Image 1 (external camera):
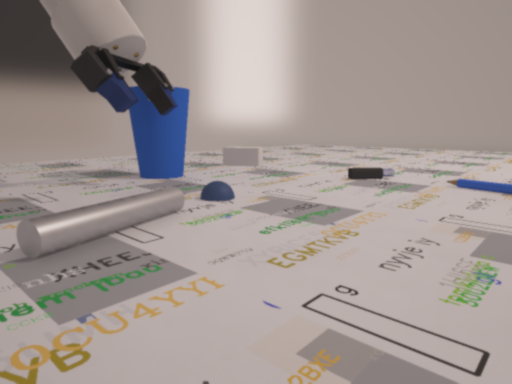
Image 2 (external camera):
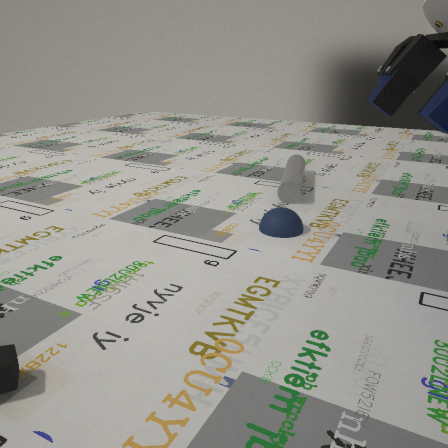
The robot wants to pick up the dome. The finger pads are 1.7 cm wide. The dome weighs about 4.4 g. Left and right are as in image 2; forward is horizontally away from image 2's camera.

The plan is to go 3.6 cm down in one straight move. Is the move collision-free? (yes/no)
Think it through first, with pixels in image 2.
Path of the gripper's tip: (402, 115) to (393, 173)
Height above the table: 7.8 cm to 4.2 cm
Nothing is in the way.
Answer: yes
